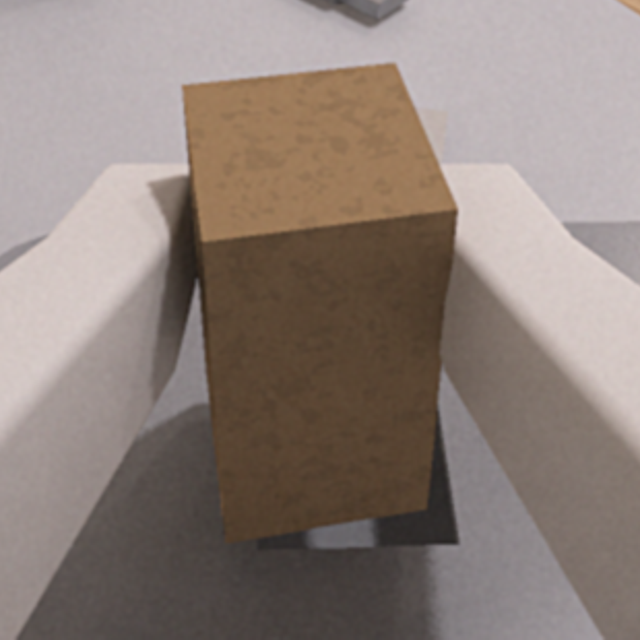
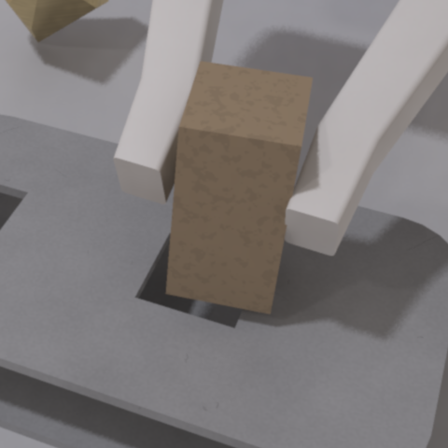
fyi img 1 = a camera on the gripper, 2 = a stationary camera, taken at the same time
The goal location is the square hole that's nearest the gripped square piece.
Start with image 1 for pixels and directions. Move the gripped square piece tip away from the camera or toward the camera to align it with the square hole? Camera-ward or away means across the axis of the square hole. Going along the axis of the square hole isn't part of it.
away

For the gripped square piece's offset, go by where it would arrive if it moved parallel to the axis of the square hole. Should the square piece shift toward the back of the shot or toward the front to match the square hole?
Toward the back

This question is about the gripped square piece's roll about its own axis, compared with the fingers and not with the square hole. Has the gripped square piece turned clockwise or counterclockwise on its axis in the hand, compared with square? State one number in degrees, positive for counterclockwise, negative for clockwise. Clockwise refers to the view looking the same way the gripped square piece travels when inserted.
10

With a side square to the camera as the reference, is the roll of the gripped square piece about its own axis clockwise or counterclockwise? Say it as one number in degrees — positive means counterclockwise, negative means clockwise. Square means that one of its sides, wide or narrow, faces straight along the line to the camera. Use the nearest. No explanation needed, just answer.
10

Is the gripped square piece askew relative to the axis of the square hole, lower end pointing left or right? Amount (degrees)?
1° right

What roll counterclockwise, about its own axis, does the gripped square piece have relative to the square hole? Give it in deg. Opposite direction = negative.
8

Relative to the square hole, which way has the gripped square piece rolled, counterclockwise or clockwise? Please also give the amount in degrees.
8° counterclockwise

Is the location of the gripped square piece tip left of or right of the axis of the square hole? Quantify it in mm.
5.1 mm left

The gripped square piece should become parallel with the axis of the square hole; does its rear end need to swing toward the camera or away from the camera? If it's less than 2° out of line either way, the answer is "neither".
neither

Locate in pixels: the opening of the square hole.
[351, 455]

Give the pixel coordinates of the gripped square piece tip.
[309, 437]

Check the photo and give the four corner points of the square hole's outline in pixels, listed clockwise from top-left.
[258, 377], [433, 373], [460, 544], [256, 549]

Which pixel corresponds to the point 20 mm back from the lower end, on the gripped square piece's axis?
[309, 320]

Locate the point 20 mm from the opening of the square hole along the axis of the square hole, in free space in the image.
[357, 345]

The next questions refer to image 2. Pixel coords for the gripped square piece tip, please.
[225, 267]

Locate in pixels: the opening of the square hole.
[200, 277]

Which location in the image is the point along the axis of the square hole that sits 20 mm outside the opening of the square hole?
[207, 210]

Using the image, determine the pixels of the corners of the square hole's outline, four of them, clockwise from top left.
[169, 232], [263, 259], [234, 328], [134, 297]

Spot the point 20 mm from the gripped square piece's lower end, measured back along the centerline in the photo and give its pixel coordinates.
[234, 198]

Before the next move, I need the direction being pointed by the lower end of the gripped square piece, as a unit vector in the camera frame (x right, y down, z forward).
[0.00, 0.75, 0.66]

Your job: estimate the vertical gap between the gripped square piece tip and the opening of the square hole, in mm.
4.7

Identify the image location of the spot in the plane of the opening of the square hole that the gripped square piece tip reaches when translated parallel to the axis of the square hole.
[223, 282]

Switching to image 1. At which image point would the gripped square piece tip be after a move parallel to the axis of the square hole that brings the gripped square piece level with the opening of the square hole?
[309, 461]

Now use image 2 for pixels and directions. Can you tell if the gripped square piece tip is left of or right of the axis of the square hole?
right

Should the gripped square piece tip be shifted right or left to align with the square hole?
left
